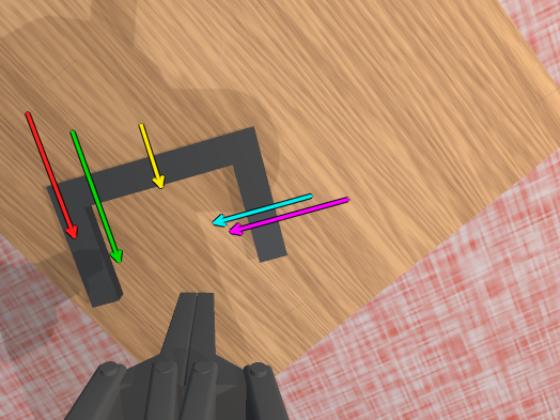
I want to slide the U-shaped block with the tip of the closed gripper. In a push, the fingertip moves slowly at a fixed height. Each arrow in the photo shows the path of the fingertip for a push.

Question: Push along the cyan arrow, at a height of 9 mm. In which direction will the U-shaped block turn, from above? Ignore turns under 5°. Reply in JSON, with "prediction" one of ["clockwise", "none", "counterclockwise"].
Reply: {"prediction": "clockwise"}
